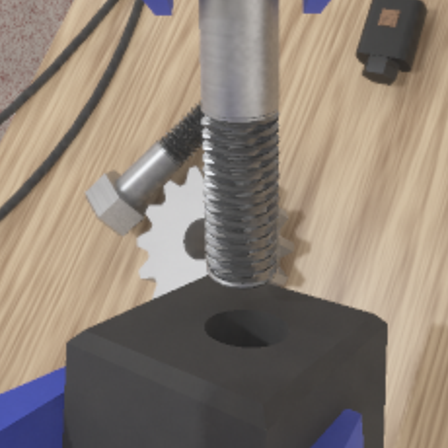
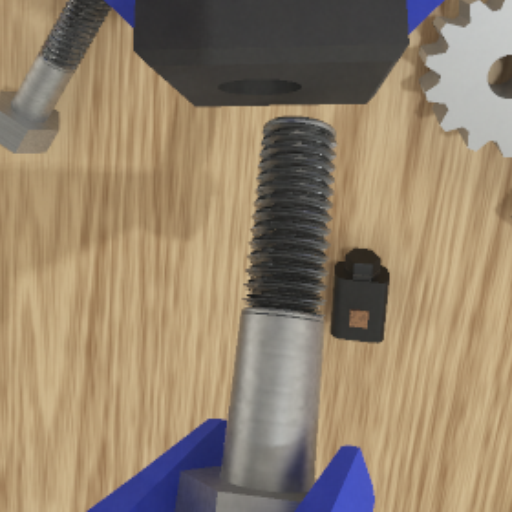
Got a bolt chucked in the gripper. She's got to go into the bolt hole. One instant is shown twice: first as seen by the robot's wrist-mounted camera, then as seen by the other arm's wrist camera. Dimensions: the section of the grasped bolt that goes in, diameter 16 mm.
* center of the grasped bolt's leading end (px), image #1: (242, 268)
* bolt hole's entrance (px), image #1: (246, 327)
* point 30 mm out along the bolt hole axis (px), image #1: (252, 172)
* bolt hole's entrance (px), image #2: (259, 87)
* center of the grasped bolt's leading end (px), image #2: (300, 129)
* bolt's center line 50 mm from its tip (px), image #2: (274, 399)
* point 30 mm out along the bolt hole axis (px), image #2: (260, 245)
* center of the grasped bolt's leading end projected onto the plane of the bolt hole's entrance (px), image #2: (299, 95)
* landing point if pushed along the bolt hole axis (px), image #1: (241, 302)
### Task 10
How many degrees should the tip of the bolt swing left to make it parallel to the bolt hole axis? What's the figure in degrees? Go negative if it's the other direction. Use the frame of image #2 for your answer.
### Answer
7
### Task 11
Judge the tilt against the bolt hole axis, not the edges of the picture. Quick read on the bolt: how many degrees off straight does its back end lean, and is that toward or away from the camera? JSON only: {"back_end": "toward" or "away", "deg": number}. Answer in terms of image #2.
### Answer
{"back_end": "toward", "deg": 14}
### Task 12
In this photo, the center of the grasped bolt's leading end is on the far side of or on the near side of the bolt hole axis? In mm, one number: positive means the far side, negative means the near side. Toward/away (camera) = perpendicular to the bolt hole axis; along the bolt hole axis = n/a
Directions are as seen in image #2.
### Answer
9.1
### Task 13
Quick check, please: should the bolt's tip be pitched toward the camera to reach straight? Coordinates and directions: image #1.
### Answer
Yes
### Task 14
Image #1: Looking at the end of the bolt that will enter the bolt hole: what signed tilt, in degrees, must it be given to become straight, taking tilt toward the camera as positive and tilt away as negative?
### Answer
15°
